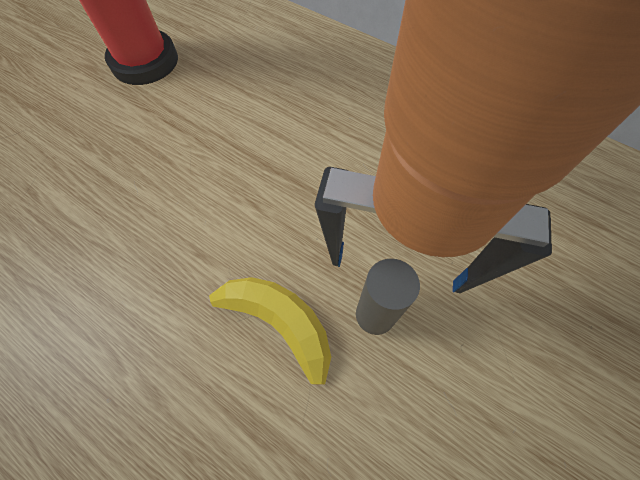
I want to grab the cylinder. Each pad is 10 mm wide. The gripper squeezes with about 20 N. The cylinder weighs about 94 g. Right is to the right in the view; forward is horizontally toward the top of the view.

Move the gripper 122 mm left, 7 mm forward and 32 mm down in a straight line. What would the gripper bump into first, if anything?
The cylinder
